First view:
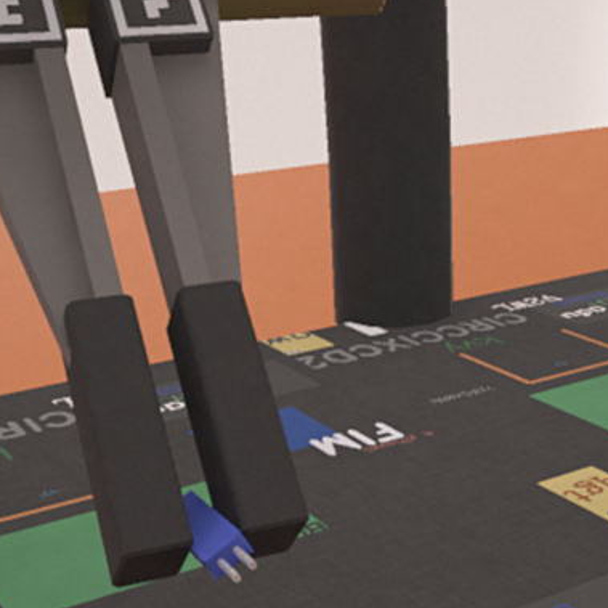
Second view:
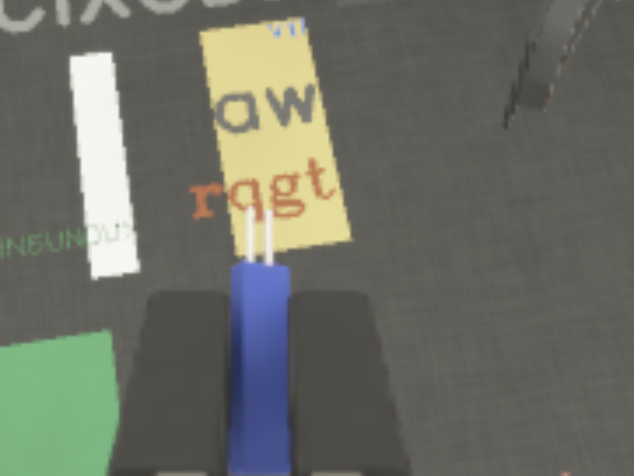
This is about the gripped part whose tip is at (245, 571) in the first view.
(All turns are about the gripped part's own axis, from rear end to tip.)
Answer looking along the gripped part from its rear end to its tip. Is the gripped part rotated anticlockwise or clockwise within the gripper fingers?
Clockwise

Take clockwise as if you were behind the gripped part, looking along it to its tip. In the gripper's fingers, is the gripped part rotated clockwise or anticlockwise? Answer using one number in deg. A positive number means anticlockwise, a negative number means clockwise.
-28

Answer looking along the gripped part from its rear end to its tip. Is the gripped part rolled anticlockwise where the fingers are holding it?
No

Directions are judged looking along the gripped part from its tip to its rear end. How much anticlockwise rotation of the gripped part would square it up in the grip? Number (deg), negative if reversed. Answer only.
-28
